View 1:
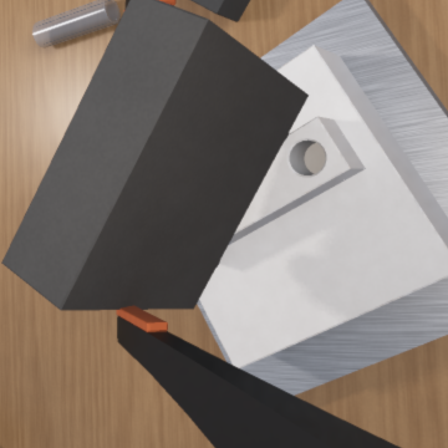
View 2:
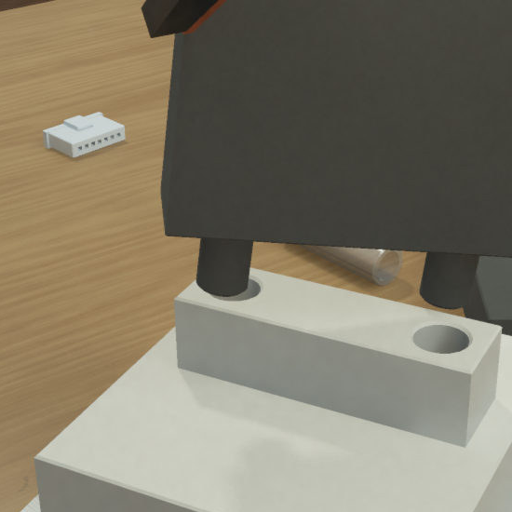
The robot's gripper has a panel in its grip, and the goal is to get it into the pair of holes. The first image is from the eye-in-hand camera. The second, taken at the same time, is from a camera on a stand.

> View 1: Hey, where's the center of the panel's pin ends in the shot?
[239, 194]
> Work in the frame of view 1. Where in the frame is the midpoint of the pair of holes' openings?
[245, 194]
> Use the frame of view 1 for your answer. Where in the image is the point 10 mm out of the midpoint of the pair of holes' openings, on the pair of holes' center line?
[229, 195]
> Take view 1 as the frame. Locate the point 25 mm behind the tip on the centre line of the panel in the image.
[199, 181]
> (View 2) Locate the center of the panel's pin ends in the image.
[334, 292]
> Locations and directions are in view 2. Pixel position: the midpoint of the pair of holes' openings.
[334, 310]
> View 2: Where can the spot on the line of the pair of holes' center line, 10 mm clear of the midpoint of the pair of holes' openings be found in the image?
[335, 257]
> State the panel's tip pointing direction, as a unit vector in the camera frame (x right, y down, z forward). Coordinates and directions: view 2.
[-0.12, 0.89, 0.44]
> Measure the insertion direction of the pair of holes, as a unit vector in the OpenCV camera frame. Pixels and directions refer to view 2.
[0.02, 0.87, 0.49]
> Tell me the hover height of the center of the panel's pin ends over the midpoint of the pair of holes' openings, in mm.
3.4 mm
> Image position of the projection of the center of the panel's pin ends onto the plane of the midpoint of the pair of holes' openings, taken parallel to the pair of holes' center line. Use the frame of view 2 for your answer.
[333, 310]
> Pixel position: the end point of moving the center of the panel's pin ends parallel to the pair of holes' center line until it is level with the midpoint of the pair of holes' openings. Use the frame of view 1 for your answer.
[244, 194]
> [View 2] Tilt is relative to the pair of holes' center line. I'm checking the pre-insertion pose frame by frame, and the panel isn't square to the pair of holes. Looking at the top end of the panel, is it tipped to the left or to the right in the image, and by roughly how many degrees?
To the right, about 7°
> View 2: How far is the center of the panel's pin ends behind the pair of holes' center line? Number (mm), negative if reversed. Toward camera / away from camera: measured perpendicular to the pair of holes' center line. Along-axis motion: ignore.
0.0
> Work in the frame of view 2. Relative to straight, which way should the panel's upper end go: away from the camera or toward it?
Its upper end should go toward the camera.
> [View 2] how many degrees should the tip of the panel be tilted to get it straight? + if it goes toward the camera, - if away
-4°
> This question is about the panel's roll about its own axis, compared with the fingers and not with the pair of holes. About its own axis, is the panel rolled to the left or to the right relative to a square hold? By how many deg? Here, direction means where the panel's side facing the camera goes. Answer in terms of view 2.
Left, 25°
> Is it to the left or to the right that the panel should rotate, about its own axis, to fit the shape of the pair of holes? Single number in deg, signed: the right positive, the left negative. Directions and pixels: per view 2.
-33
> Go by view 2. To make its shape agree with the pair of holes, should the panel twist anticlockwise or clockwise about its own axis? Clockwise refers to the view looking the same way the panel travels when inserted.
Clockwise
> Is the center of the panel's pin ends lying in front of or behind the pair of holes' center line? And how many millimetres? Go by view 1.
Behind, 0.1 mm
